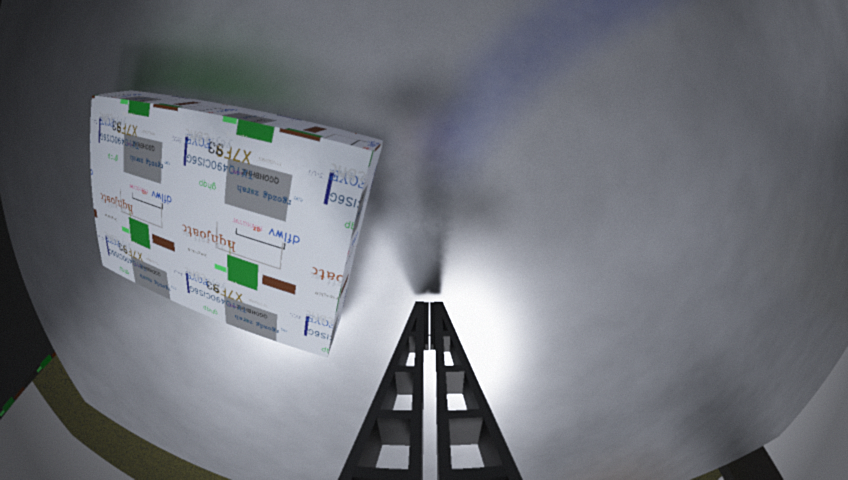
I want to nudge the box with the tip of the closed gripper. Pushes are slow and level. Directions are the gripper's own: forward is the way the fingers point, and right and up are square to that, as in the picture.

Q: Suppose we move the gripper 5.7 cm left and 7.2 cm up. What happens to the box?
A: It slides, and turns counterclockwise by about 25° (seen from above).

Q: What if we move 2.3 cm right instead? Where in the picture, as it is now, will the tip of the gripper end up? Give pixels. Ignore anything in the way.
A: (478, 303)

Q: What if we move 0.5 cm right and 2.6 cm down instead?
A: (440, 346)
